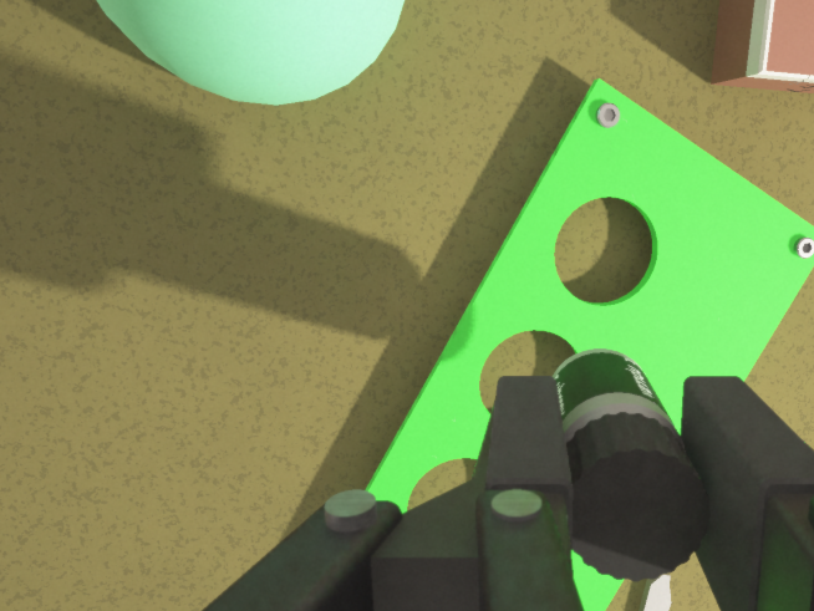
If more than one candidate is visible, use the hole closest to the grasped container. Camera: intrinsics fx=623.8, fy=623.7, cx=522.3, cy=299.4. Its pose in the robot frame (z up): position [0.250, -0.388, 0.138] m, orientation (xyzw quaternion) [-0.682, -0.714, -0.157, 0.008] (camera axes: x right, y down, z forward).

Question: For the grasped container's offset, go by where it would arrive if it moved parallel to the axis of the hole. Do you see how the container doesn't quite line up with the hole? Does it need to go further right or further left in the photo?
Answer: It needs to go further left.

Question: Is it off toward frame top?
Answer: Yes
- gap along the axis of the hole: 19.2 mm

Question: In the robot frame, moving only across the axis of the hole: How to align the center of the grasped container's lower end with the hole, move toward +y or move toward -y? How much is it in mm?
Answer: 8.3 mm -y

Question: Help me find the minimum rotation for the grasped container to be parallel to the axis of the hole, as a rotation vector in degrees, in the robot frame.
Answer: [-13, -1, 0]
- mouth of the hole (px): [532, 382]

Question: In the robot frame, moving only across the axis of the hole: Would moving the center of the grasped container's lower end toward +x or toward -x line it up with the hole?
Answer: +x

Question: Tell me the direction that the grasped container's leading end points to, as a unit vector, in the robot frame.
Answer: [-0.01, 0.23, -0.97]

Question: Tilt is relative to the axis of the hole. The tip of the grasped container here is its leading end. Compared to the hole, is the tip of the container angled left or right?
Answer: Right.

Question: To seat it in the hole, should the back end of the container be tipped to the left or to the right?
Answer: right
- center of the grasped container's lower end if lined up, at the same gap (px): [555, 415]
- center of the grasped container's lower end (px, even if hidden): [597, 394]
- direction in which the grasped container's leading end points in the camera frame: [0.00, -0.22, 0.98]
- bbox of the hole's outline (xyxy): [479, 330, 583, 432]
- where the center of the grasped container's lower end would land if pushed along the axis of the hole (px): [568, 364]
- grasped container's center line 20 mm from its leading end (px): [611, 437]
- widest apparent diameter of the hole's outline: 108 px
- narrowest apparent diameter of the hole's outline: 98 px
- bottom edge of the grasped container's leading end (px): [596, 432]
